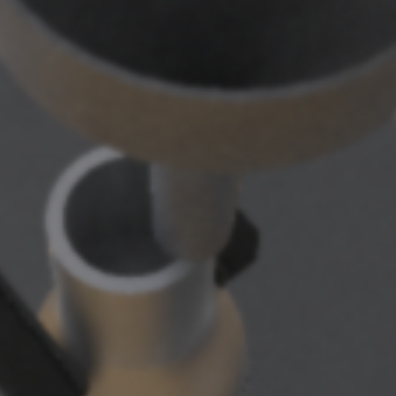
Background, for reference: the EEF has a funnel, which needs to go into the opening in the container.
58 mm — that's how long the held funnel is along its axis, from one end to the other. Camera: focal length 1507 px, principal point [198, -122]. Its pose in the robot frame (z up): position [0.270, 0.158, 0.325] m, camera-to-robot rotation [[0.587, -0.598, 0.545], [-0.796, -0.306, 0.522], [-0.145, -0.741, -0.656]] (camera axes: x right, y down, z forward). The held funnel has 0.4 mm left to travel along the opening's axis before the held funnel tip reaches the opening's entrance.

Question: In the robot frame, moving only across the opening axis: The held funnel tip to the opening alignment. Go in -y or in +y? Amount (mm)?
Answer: +y, 6.0 mm

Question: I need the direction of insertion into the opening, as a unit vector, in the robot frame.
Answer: [0.00, 0.19, -0.98]

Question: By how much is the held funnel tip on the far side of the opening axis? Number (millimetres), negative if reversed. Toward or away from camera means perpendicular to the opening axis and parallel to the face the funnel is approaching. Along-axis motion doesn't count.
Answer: -1.7

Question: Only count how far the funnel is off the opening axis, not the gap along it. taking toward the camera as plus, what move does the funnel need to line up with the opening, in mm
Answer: -1.7 mm

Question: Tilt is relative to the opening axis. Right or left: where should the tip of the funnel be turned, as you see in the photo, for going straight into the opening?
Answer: right

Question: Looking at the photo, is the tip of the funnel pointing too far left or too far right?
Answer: It's pointing too far left.

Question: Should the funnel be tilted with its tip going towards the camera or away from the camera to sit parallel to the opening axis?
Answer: towards

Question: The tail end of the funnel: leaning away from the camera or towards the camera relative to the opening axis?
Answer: towards

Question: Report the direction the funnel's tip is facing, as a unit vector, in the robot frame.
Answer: [0.02, 0.25, -0.97]

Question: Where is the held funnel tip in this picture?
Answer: [192, 225]

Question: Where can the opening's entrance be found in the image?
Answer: [131, 215]

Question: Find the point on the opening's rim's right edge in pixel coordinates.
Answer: [199, 212]

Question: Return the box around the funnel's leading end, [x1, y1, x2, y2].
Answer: [153, 189, 231, 261]

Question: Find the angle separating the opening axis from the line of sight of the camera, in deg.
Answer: 29.7°

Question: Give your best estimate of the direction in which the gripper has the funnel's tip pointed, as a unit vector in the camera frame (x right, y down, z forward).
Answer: [-0.05, 0.63, 0.77]

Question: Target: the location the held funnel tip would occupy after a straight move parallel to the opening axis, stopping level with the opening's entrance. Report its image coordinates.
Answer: [192, 227]
